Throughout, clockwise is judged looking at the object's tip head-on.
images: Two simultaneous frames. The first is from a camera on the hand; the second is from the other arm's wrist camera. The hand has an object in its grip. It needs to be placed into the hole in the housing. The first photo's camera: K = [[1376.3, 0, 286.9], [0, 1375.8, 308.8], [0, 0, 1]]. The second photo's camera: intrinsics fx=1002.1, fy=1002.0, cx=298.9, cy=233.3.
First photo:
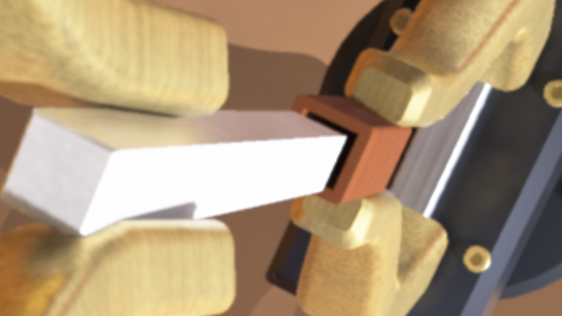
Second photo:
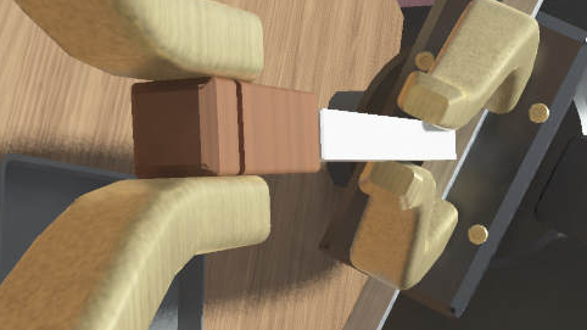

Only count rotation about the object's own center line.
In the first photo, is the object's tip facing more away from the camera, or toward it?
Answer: away
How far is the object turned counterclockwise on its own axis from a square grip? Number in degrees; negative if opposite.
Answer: 28
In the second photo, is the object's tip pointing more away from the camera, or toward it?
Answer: toward
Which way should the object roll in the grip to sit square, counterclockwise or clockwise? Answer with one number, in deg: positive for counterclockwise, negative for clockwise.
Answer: -28
